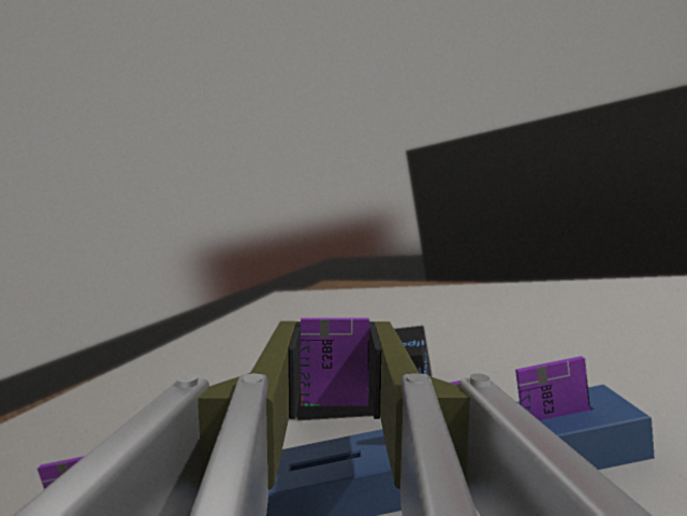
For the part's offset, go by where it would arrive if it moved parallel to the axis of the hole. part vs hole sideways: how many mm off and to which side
7.6 mm, right

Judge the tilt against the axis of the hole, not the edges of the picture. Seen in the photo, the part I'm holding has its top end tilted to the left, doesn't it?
No

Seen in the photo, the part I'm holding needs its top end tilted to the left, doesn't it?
Yes

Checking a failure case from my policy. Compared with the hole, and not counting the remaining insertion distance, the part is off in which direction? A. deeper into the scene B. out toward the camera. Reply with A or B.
A

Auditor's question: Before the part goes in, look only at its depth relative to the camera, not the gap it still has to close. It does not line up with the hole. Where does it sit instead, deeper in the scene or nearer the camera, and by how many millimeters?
Deeper in the scene, 5.1 mm

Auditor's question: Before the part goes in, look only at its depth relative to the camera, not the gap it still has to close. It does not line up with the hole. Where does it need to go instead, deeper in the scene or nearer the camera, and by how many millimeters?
Nearer the camera, 5.1 mm
